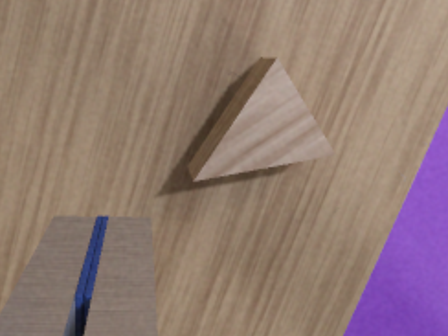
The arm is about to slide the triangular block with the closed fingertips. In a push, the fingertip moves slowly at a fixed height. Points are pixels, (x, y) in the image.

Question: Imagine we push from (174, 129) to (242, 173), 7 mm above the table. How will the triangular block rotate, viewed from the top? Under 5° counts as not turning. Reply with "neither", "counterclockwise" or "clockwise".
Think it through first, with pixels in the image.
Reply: In the image, it goes mostly right.
The center of mass is at (260, 127). Projected to the push's height, it's at (256, 125).
The push's line passes below the center of mass.
Pushing right, below the center of mass, turns it counterclockwise.
Answer: counterclockwise
